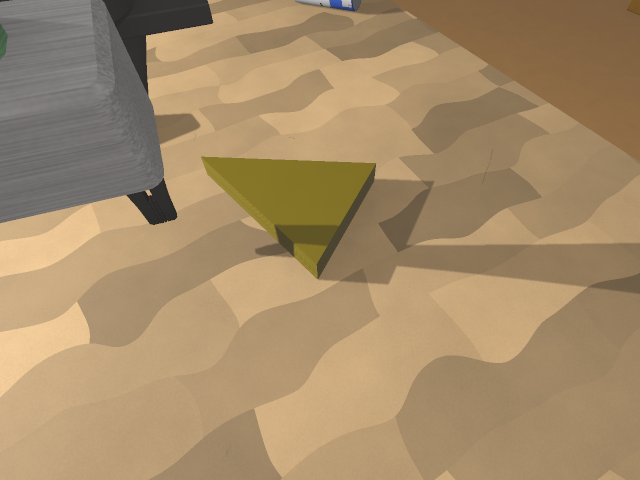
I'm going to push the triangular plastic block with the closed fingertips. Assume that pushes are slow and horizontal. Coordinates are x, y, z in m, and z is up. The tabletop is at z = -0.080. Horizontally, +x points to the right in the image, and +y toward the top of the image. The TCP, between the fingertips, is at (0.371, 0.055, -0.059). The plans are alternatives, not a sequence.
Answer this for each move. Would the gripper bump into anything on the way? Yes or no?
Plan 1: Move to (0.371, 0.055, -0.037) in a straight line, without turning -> No
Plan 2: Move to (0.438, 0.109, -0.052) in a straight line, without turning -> No
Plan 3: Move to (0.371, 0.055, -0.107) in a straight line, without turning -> Yes
